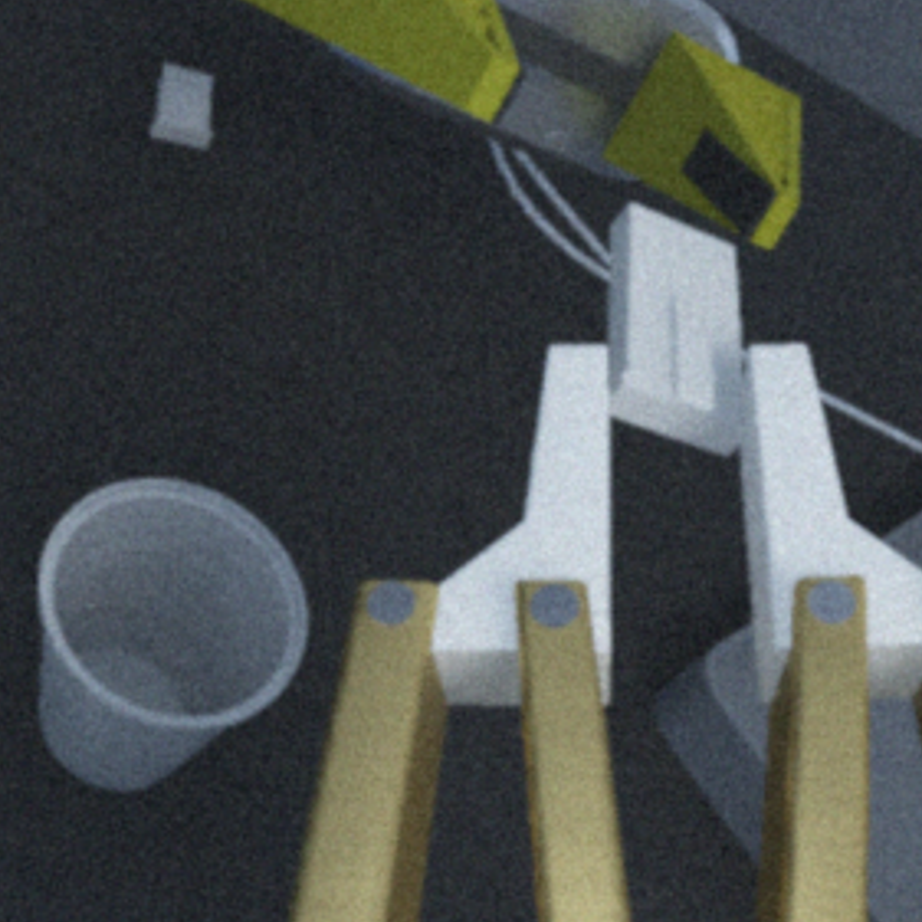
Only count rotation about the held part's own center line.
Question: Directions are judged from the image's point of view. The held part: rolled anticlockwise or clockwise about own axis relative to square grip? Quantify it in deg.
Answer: clockwise, 29°

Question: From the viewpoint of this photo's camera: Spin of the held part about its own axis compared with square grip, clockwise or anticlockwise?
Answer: clockwise

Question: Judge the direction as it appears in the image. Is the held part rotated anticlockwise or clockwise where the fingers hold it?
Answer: clockwise

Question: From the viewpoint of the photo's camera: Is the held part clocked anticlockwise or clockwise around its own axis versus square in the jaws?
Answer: clockwise
